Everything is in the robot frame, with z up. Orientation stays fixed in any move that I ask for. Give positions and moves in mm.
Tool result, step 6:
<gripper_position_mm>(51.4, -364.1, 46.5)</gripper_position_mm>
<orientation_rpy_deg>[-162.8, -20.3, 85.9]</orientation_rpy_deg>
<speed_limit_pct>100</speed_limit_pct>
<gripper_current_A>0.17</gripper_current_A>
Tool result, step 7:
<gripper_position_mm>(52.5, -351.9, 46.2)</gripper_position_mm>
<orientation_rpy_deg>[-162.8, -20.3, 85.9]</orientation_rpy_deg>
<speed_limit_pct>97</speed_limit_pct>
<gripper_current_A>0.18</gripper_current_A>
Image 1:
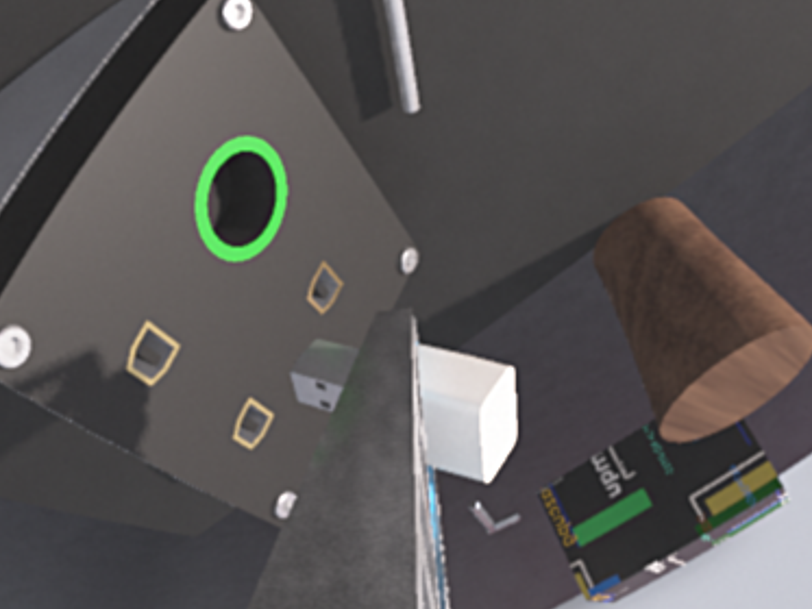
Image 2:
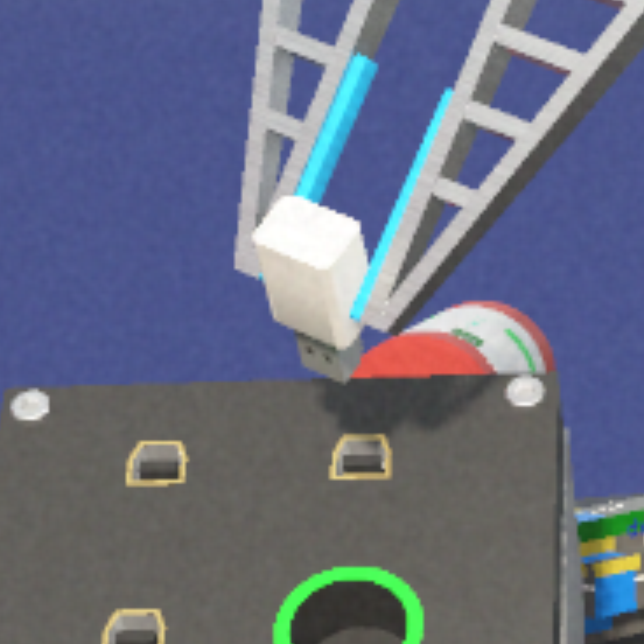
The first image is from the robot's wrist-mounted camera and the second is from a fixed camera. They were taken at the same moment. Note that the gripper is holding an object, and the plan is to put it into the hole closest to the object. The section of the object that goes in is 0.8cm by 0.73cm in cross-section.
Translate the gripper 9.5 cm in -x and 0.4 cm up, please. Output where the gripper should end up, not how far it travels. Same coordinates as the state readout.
(-42.5, -351.9, 50.2)
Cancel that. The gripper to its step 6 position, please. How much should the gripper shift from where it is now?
(-1.1, -12.2, 0.3)
